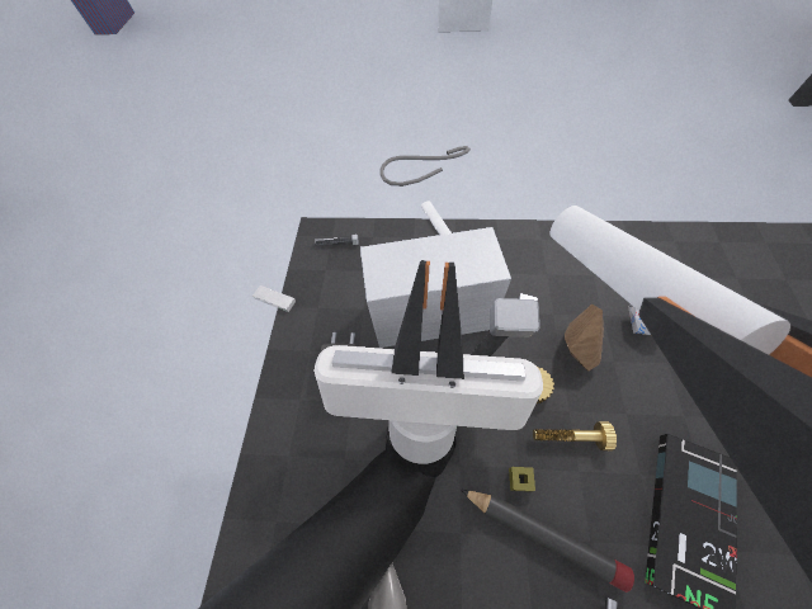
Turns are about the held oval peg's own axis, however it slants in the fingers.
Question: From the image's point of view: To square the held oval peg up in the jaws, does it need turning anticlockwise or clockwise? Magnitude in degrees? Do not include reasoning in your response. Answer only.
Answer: Anticlockwise, 32°
